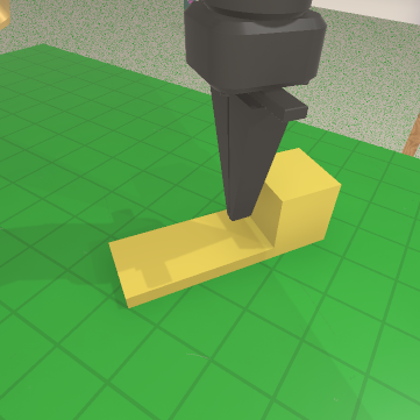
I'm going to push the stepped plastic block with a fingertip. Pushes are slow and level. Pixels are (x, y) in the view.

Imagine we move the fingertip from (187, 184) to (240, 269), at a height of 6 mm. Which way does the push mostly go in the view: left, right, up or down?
down

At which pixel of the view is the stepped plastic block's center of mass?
(259, 215)

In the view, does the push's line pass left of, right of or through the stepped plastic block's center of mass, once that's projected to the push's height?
Left of it

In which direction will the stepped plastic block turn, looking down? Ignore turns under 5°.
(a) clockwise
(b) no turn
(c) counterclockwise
c
